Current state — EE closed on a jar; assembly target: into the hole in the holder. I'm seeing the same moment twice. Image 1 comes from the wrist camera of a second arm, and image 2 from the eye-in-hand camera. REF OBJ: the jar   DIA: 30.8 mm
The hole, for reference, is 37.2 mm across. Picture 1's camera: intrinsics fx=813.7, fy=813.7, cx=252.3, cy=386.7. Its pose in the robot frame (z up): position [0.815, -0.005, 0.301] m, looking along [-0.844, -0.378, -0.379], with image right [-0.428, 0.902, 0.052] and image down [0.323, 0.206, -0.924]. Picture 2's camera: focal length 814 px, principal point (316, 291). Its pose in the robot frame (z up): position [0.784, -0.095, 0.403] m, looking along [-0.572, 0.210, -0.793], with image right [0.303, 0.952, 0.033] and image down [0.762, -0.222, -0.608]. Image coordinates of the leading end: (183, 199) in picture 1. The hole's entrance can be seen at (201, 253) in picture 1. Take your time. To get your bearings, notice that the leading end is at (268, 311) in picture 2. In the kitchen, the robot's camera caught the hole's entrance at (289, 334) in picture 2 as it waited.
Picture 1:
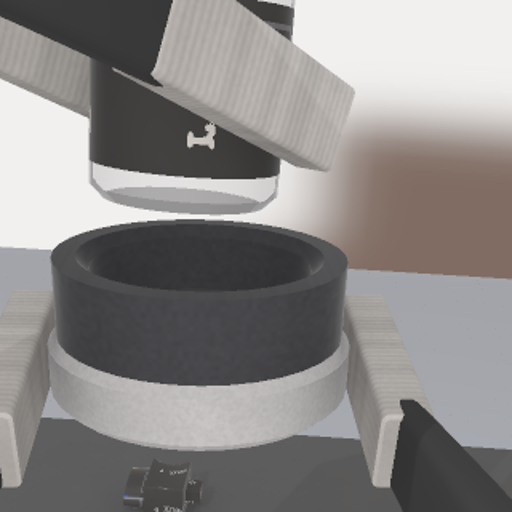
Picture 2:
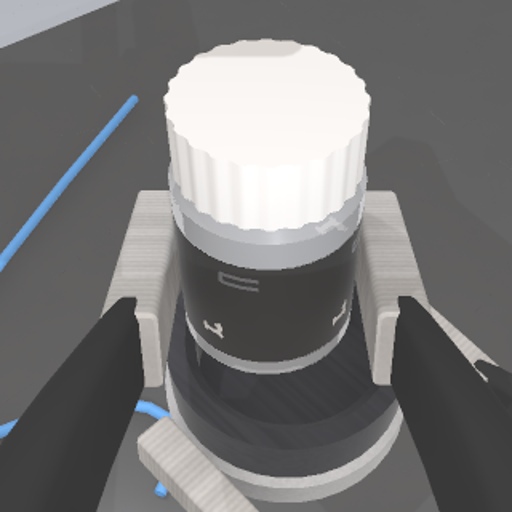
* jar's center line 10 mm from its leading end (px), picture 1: (186, 136)
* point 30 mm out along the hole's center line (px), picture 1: (202, 59)
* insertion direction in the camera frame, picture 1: [-0.03, 0.91, 0.42]
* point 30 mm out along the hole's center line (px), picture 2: (293, 239)
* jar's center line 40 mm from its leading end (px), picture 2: (268, 149)
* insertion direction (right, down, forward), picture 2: [-0.05, 0.57, 0.82]
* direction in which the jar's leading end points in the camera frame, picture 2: [-0.04, 0.63, 0.77]
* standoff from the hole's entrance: 8 mm
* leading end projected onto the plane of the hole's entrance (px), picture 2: (268, 334)
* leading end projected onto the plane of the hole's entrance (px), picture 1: (183, 248)

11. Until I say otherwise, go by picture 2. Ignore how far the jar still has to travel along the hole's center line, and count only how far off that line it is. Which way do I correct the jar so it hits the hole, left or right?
right

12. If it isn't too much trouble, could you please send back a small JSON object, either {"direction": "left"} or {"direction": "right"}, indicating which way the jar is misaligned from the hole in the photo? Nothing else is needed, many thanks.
{"direction": "left"}

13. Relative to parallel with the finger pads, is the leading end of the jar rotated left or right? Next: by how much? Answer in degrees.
0°

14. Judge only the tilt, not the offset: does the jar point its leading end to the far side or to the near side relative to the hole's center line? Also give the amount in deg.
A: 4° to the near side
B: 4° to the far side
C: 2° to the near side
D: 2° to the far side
A

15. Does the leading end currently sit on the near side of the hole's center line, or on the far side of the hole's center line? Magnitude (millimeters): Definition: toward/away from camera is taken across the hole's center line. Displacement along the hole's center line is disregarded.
0 mm

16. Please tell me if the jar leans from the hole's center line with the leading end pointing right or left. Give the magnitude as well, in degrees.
0°
